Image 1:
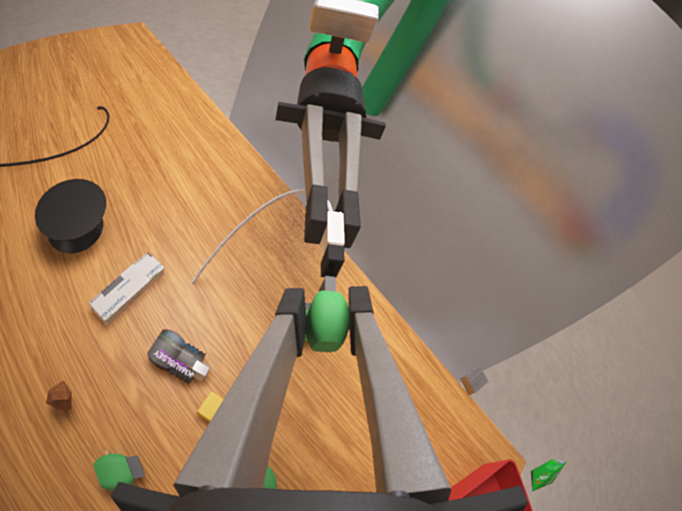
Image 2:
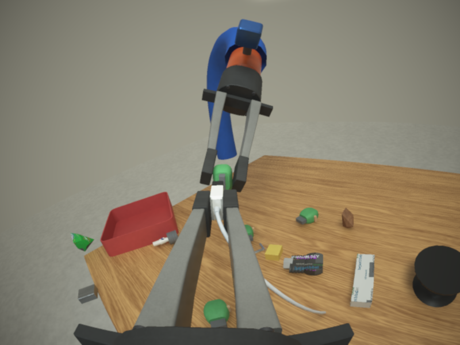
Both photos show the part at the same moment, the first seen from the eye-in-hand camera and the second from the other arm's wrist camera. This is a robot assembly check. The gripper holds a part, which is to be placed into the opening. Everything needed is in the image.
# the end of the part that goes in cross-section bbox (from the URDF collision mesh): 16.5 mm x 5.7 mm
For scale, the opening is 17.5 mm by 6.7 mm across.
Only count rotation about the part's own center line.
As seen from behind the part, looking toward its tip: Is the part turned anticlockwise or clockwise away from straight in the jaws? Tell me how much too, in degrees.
16 deg clockwise

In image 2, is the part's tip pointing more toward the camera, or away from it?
toward

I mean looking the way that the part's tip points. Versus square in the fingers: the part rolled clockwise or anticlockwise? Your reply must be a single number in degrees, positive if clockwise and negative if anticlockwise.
16

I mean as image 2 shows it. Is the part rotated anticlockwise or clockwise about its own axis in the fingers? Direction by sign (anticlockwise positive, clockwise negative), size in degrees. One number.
16

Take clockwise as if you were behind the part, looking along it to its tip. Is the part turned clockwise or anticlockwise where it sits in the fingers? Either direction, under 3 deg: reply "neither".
clockwise
